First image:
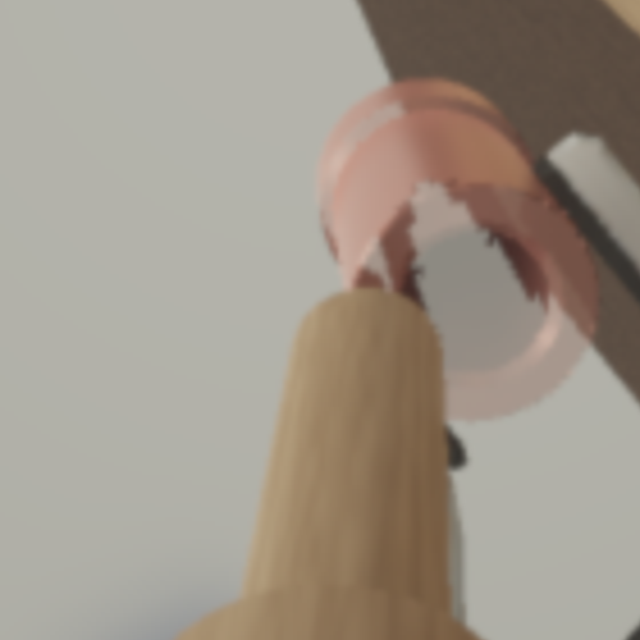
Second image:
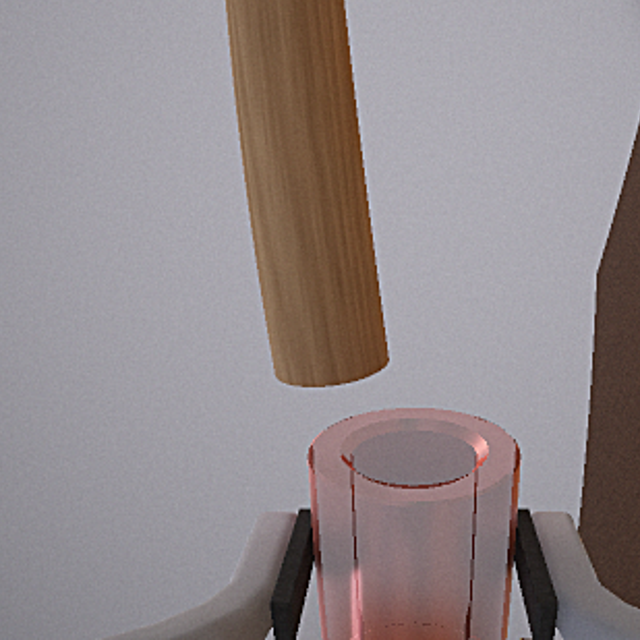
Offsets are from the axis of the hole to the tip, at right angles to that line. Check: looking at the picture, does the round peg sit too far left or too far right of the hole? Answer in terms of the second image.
Too far left
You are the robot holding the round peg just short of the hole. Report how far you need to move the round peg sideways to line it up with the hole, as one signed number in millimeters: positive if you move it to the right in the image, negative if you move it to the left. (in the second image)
+10.0 mm
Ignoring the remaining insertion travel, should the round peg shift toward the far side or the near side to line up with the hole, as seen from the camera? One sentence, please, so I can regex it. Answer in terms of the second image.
It should shift toward the near side.
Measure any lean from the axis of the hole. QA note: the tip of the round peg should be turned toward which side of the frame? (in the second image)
Left
